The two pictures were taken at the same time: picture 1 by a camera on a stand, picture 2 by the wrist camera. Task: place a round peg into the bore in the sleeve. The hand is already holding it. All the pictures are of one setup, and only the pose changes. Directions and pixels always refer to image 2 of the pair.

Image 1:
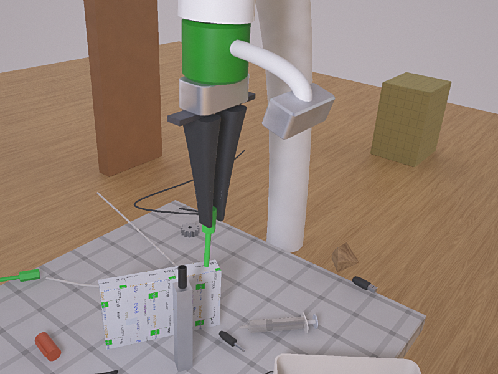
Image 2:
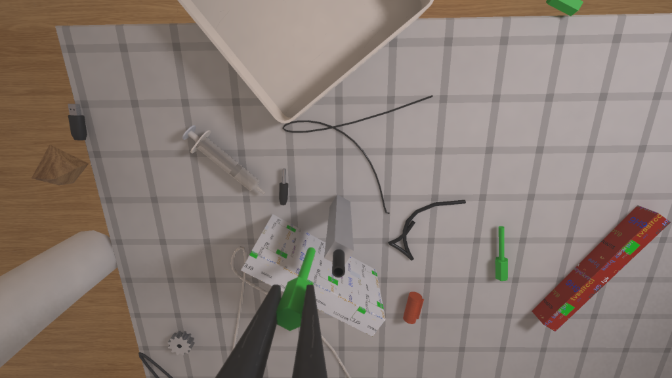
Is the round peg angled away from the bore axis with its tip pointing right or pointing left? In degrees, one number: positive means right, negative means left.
4
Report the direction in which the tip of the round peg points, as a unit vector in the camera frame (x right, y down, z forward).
[0.08, -0.30, 0.95]
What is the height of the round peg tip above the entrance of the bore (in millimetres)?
0.6 mm

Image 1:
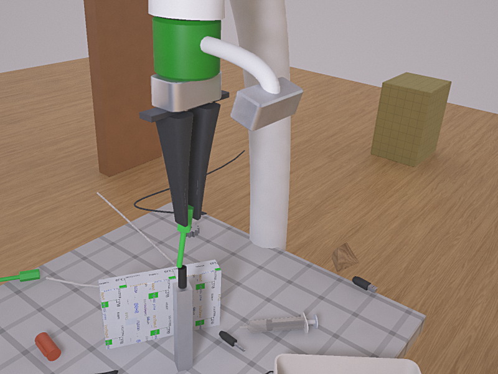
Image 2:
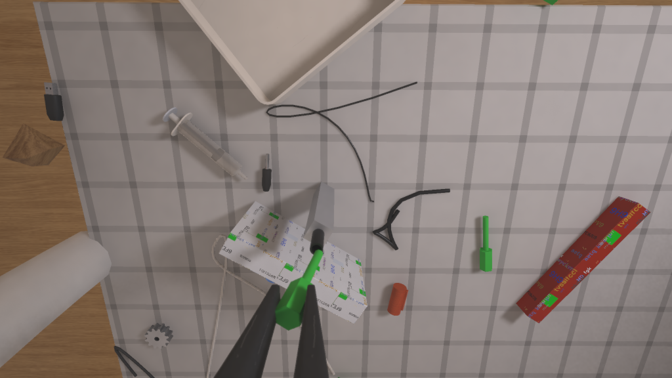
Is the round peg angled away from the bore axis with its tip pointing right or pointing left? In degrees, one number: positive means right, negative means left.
10
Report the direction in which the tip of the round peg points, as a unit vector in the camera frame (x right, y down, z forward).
[0.17, -0.27, 0.95]
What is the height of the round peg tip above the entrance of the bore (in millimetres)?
0.9 mm
